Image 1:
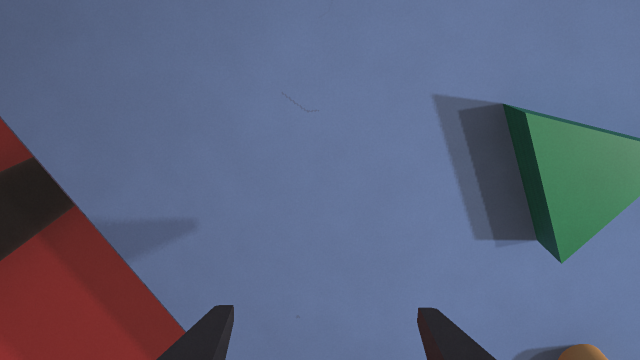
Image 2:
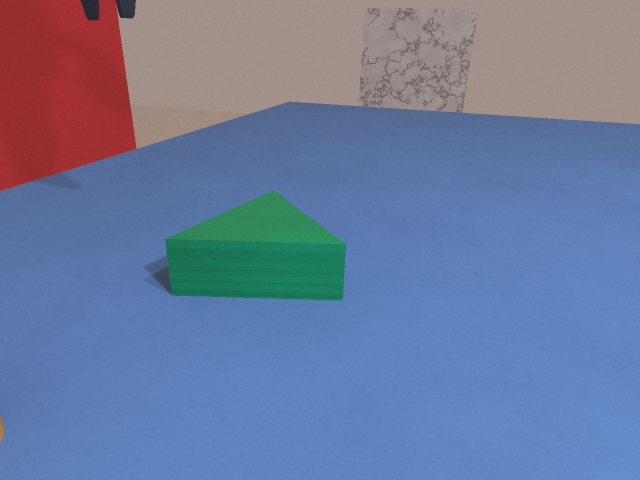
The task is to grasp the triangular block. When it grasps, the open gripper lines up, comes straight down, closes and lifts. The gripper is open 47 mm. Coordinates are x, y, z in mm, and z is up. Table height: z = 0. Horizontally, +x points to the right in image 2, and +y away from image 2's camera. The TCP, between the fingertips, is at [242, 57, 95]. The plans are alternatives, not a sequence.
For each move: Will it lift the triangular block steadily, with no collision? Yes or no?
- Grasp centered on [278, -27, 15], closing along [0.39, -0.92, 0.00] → No
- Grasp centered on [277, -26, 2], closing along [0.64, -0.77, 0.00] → No
